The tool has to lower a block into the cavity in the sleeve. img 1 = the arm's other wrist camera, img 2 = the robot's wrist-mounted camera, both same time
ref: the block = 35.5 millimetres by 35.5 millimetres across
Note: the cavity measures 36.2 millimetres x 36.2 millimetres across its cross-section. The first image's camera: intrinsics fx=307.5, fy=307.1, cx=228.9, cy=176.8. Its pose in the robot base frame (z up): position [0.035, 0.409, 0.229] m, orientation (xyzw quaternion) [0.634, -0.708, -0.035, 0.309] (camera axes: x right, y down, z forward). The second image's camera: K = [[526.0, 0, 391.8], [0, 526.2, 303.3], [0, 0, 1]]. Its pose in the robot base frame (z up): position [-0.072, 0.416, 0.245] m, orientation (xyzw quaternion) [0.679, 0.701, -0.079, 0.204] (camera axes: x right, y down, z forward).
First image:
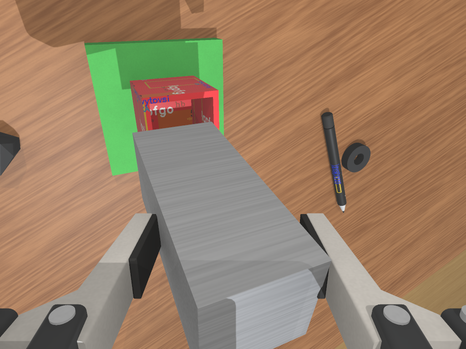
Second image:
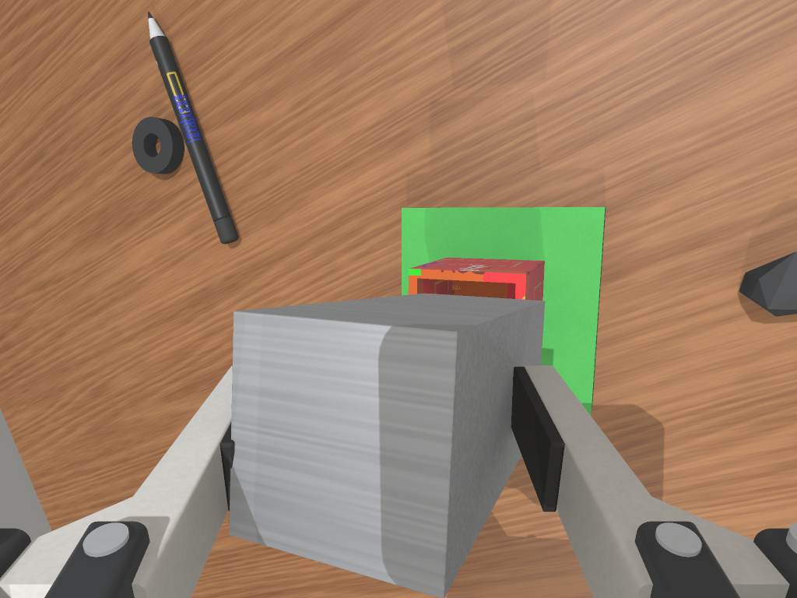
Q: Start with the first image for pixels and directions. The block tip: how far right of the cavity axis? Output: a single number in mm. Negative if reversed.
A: -14.4

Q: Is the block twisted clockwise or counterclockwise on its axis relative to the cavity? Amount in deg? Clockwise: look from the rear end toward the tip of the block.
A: 0 deg

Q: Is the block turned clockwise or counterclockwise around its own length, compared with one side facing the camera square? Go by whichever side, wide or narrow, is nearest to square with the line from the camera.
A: clockwise

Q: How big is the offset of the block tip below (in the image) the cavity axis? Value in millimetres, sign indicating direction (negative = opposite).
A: +0.8

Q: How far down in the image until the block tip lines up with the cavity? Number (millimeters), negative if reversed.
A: -0.8

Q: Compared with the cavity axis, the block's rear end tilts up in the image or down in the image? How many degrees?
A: 7 deg down

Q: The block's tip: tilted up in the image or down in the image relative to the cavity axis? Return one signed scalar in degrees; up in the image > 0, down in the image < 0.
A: +7
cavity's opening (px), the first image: (184, 131)
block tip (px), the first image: (175, 160)
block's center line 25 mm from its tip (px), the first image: (192, 191)
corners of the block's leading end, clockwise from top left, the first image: (132, 132), (211, 121), (210, 183), (142, 198)
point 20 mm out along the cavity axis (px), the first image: (195, 143)
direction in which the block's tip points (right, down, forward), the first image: [-0.40, -0.54, 0.74]
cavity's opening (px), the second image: (463, 330)
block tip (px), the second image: (478, 357)
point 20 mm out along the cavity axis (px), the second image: (447, 342)
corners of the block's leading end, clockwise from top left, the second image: (424, 293), (545, 300), (537, 426), (419, 408)
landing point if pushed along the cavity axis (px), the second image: (503, 331)
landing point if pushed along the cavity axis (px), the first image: (160, 136)

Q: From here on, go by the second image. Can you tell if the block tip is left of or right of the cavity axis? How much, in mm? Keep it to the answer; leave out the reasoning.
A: 14.4 mm right
